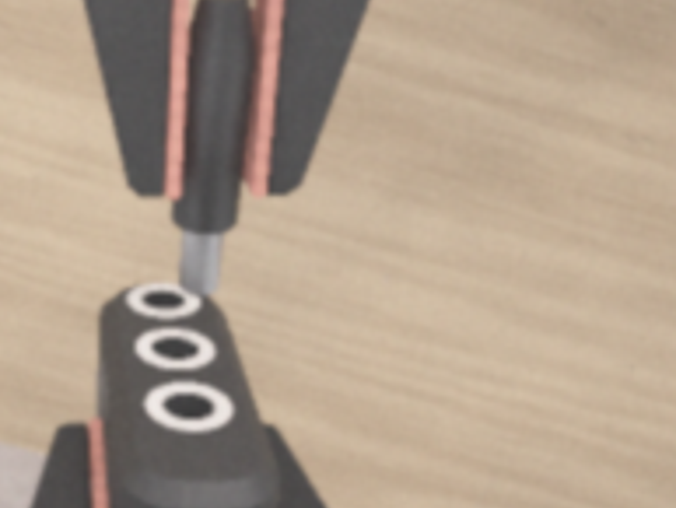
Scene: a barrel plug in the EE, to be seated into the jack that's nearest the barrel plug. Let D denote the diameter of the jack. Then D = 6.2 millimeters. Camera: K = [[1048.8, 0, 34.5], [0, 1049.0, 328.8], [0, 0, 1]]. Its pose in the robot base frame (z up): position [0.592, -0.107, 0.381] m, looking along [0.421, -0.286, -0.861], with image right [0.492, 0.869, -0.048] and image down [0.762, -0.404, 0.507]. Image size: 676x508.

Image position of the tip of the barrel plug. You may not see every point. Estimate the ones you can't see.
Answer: (197, 289)
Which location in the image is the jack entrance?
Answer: (163, 300)
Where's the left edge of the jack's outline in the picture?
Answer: (140, 298)
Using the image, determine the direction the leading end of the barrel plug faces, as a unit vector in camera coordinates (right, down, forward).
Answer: [0.02, 0.81, 0.59]
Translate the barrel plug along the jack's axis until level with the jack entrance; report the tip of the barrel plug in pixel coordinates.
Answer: (196, 306)
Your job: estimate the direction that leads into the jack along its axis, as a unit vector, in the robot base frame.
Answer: [0.87, -0.49, 0.03]
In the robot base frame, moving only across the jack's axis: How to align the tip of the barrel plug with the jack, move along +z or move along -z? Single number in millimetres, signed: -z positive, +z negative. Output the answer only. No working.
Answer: 2
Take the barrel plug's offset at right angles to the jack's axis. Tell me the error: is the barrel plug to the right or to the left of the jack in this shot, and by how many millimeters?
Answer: To the right, 5 millimeters
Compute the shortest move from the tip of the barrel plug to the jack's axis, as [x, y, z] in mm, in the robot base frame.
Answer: [-2.1, -3.8, -1.8]
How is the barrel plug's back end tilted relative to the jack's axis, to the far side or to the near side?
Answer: near side
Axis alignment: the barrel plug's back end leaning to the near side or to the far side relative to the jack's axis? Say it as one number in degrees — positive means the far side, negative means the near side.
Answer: -8
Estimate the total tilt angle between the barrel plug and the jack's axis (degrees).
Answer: 8°
